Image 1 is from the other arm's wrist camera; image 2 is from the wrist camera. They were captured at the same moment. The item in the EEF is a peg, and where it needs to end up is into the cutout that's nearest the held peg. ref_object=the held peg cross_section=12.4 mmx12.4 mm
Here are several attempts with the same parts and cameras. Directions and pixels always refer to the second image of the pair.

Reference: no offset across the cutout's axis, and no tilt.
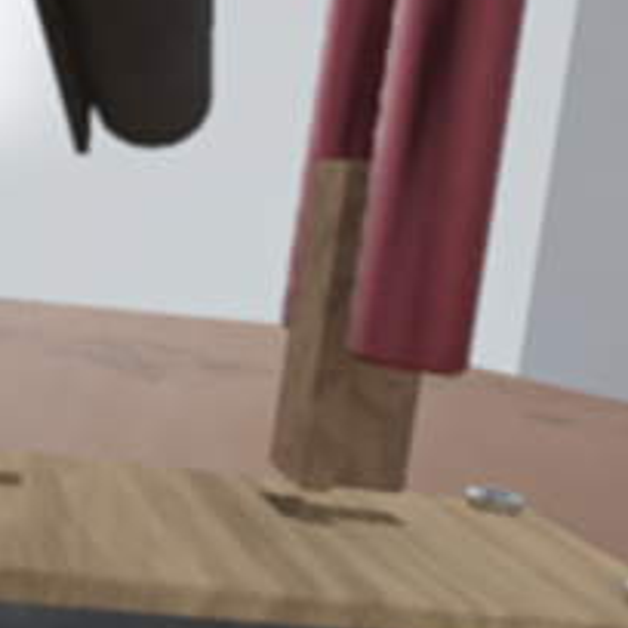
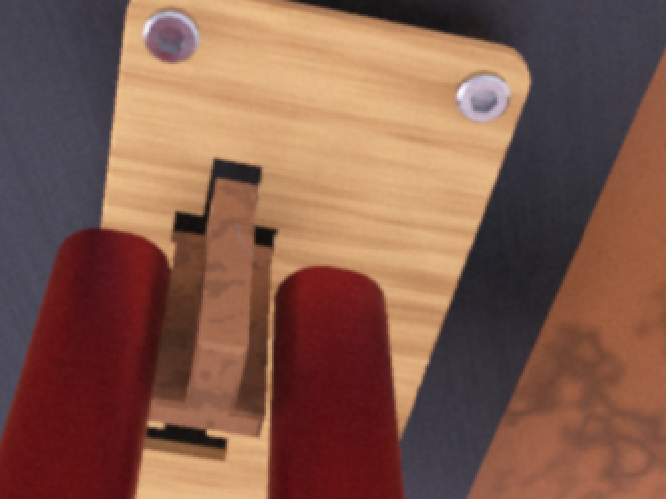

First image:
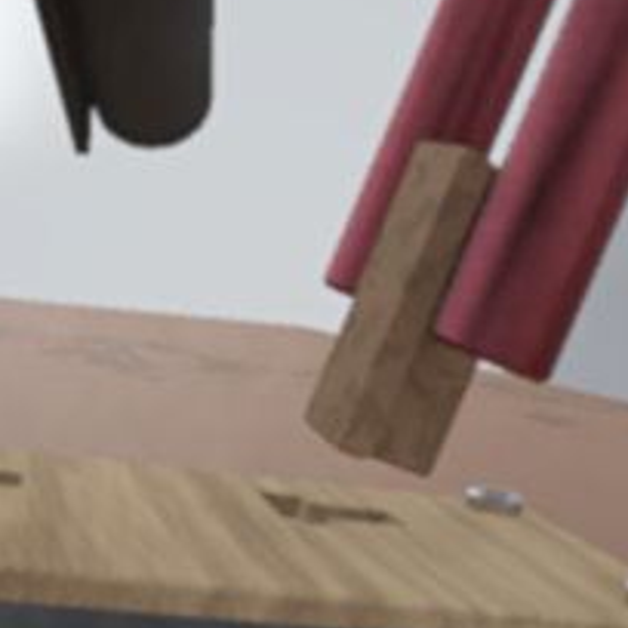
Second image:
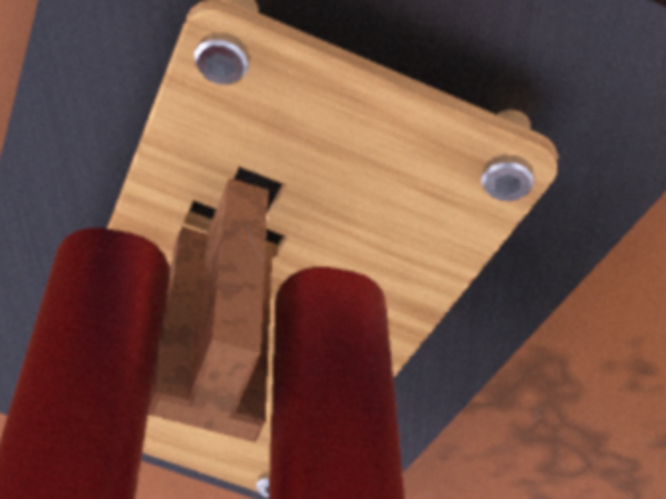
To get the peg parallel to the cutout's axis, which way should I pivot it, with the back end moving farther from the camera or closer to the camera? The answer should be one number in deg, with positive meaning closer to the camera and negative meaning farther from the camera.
-13
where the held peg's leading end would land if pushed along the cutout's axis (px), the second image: [242, 188]

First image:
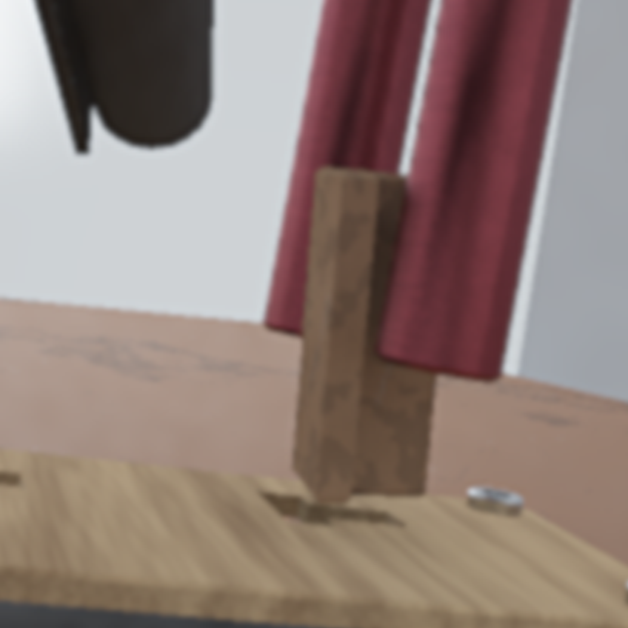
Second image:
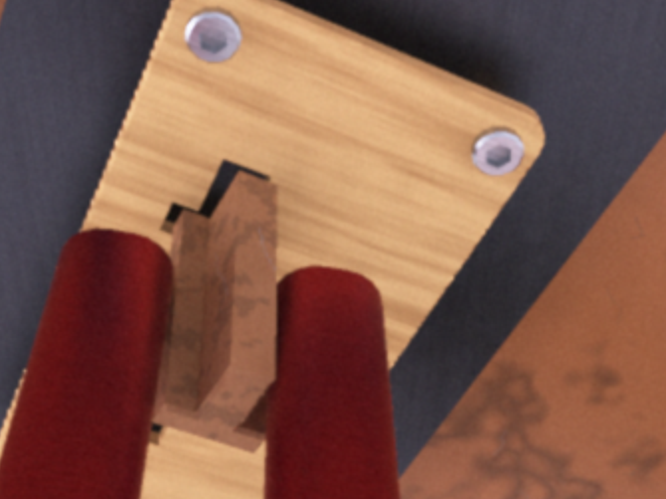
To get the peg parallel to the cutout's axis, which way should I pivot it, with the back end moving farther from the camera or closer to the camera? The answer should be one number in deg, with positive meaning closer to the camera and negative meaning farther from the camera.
5
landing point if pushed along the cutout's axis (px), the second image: [238, 197]

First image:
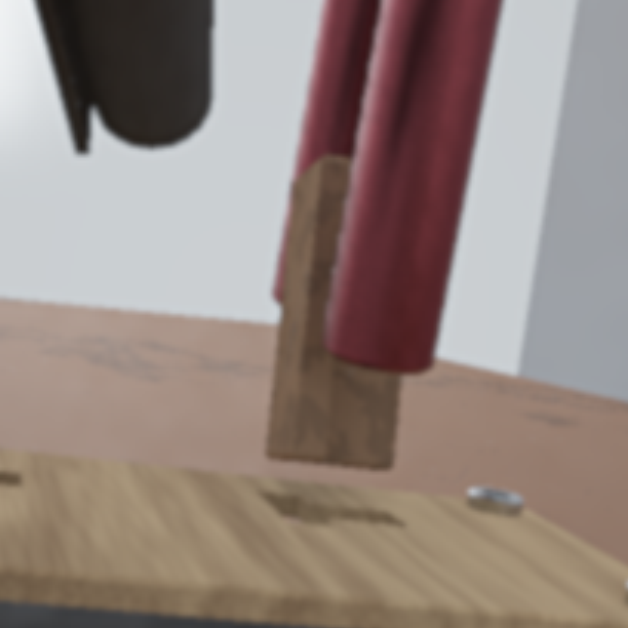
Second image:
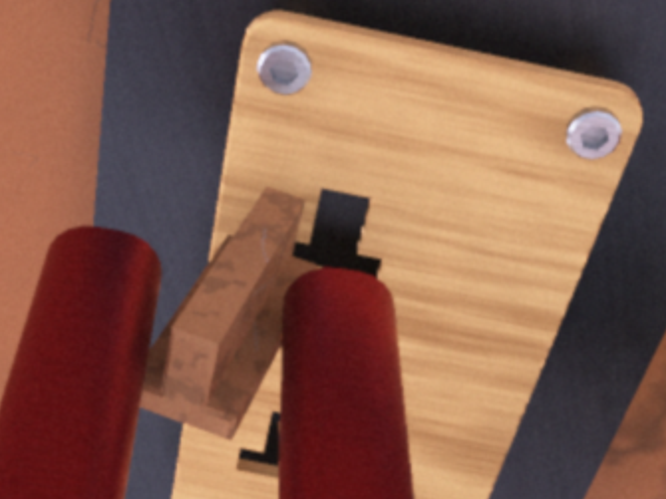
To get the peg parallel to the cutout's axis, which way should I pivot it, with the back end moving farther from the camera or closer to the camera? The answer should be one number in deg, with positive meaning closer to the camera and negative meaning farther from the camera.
-1
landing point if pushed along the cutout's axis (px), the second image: [280, 216]

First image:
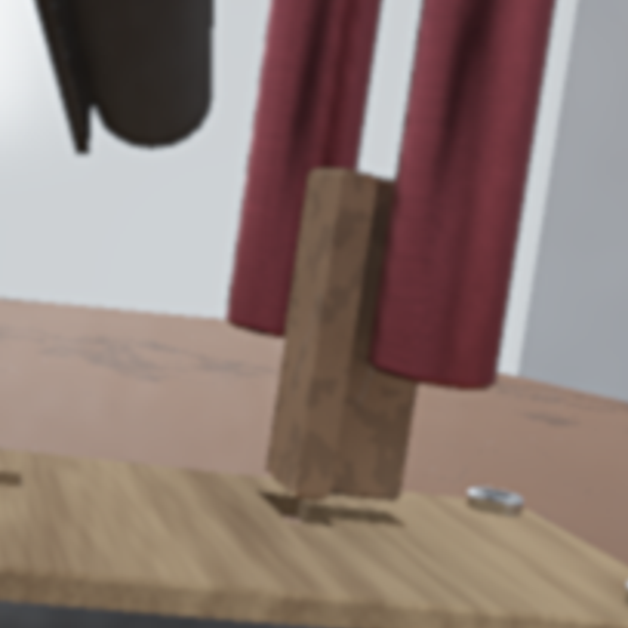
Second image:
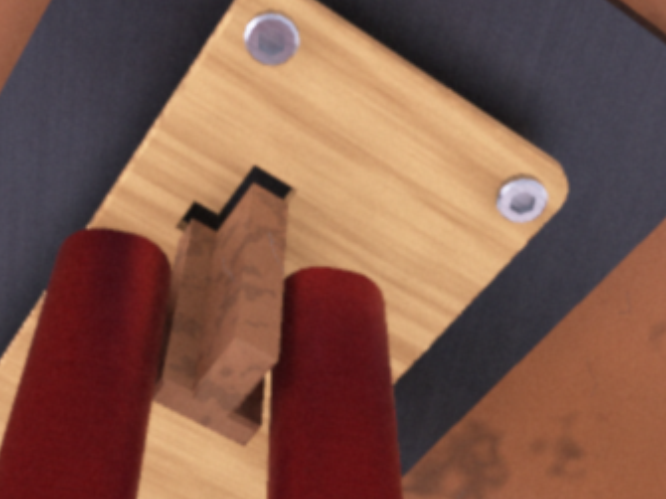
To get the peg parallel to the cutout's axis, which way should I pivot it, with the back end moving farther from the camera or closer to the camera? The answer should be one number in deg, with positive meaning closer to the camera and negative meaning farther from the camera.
0
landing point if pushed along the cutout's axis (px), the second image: [246, 217]
